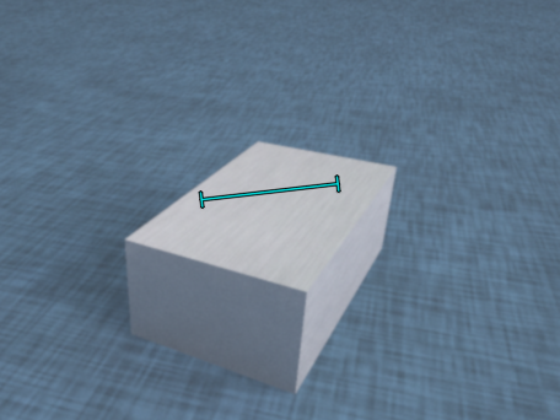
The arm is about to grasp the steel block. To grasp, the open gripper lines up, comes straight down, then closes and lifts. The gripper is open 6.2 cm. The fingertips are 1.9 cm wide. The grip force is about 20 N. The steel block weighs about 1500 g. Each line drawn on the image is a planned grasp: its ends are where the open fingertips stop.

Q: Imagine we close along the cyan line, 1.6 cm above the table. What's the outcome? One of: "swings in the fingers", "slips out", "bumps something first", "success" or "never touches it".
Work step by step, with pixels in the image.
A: Open fingertips: (201, 199) and (337, 183)
Way in: clear.
The fingers overlap it by 2.0 cm from their tips.
They meet a corner or a slope.
That's too steep for friction to hold.
Answer: slips out
